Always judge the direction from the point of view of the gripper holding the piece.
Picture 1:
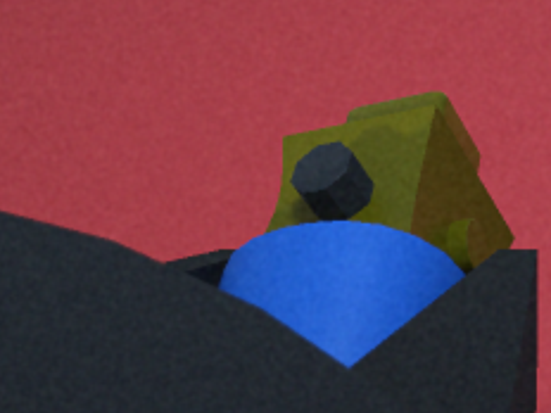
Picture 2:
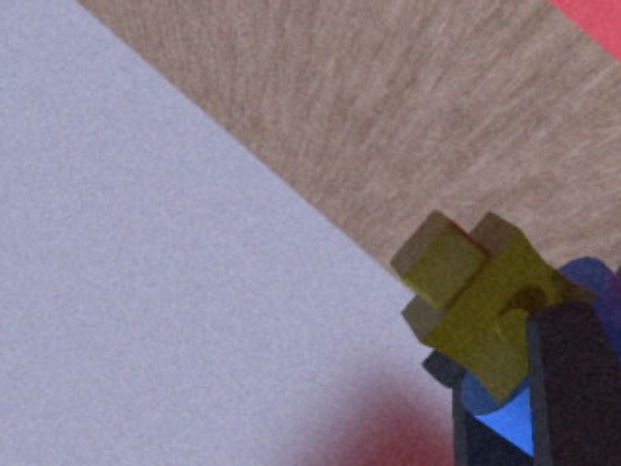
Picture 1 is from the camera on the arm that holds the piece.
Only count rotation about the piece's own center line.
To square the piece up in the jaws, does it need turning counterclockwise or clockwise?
Clockwise
